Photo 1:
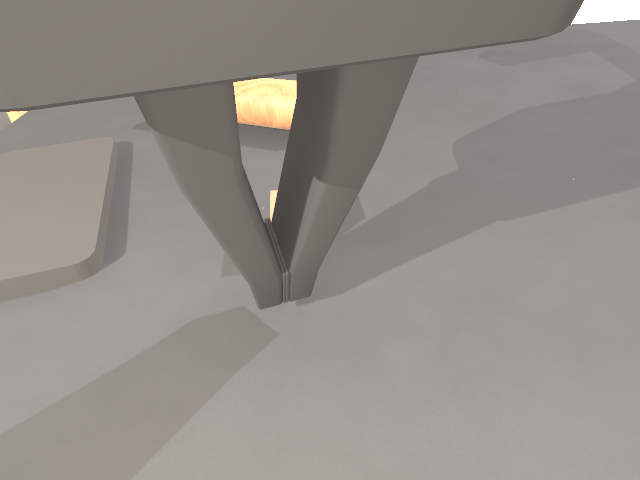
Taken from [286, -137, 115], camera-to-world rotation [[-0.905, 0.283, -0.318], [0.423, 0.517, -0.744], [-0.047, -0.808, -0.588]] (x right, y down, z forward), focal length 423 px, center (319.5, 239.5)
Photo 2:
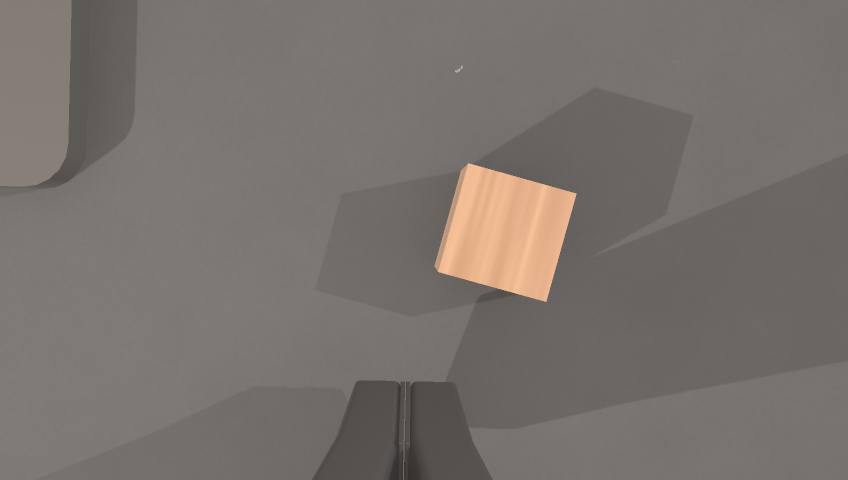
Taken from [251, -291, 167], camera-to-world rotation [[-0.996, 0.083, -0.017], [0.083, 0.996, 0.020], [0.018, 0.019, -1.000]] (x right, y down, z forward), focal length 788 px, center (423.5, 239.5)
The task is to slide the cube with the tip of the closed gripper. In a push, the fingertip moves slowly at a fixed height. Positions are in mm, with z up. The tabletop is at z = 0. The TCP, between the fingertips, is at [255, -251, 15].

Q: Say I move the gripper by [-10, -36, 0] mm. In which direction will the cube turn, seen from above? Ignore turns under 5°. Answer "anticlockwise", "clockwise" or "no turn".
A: clockwise
